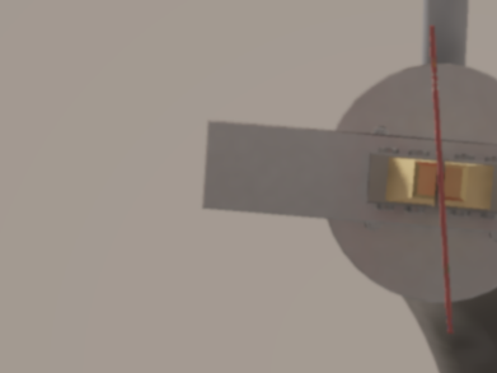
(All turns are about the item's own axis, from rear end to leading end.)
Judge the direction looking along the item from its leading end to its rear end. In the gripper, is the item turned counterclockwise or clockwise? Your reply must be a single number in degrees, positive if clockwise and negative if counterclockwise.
-8
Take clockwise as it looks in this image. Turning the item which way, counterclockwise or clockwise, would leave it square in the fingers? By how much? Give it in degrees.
8° clockwise
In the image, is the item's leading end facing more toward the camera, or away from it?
toward
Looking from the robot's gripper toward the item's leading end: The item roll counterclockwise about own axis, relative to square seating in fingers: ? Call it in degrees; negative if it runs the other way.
-8
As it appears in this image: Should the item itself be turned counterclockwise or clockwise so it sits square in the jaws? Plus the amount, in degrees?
8° clockwise
